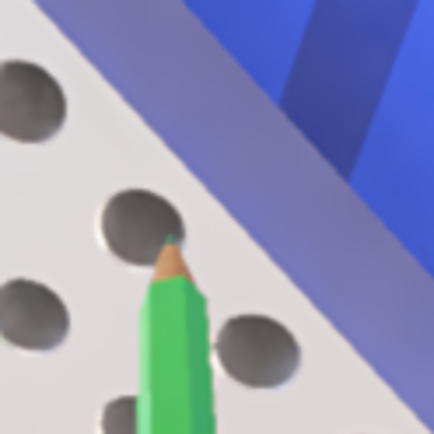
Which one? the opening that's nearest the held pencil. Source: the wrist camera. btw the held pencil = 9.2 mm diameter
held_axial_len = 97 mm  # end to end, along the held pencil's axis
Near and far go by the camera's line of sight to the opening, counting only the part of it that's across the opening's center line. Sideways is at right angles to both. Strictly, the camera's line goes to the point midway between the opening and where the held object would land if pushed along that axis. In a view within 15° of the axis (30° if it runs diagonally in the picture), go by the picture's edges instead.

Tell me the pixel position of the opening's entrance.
[140, 231]
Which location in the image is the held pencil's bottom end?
[171, 237]
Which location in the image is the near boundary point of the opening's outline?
[160, 197]
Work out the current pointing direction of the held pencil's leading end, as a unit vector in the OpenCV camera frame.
[0.00, -0.44, 0.90]
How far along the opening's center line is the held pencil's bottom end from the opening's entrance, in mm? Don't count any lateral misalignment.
10 mm
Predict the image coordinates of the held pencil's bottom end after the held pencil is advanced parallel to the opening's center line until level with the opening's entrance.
[188, 207]
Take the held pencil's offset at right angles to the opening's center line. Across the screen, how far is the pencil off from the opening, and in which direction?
4 mm to the right
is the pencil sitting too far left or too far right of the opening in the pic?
too far right
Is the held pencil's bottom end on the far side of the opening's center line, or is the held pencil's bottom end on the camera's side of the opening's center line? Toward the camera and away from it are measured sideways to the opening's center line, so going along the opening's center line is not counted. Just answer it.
camera's side
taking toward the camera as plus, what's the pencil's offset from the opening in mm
+8 mm
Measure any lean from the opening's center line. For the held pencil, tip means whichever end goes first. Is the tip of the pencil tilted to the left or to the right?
The tip is tilted to the left.
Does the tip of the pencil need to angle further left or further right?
Further right
